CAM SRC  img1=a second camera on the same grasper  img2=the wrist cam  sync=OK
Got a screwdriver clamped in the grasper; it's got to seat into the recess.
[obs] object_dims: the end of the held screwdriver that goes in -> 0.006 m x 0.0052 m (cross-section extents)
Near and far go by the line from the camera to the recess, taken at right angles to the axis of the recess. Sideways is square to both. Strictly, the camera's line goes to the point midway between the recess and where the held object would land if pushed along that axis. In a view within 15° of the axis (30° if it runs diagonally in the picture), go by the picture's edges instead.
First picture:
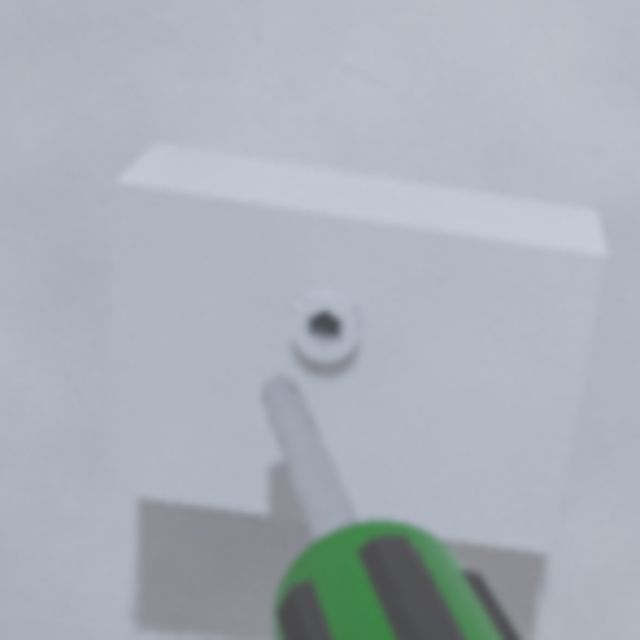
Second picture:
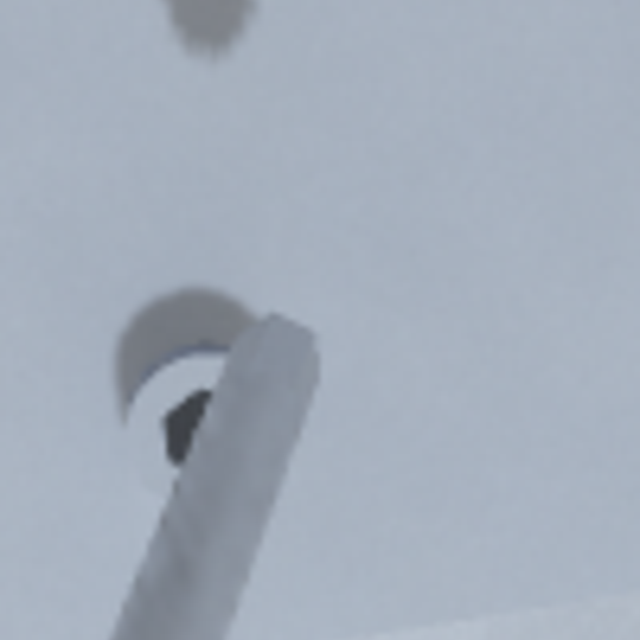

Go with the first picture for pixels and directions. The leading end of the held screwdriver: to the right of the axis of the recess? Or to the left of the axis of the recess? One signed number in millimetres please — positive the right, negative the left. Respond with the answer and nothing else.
-3.2
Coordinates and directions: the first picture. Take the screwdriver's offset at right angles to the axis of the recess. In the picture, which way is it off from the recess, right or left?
left
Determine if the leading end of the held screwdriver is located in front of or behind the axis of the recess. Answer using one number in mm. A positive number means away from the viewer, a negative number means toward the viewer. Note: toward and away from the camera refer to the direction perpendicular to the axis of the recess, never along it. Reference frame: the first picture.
8.6
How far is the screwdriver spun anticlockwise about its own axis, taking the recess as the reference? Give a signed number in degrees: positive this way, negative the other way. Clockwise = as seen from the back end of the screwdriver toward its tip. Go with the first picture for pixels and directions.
-2
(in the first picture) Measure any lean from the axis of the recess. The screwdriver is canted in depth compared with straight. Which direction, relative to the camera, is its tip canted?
Away from the camera
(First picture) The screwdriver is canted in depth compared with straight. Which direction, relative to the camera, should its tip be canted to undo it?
Toward the camera
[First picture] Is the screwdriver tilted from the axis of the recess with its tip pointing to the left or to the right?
Left
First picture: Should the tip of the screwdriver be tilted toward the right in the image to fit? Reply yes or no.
yes
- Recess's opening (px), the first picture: (324, 328)
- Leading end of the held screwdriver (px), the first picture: (279, 391)
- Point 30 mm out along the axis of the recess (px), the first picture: (301, 395)
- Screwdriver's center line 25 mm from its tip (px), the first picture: (300, 442)
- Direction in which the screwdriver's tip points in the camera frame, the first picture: [-0.25, -0.38, 0.89]
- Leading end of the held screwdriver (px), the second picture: (279, 354)
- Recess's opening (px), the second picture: (205, 433)
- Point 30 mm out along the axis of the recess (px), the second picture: (237, 574)
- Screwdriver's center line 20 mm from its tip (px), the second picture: (228, 484)
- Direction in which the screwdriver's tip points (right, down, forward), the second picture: [0.23, -0.55, 0.80]
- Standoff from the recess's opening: 10.6 mm
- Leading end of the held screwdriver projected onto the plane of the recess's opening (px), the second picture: (265, 312)
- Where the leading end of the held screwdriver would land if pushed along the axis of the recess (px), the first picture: (288, 368)
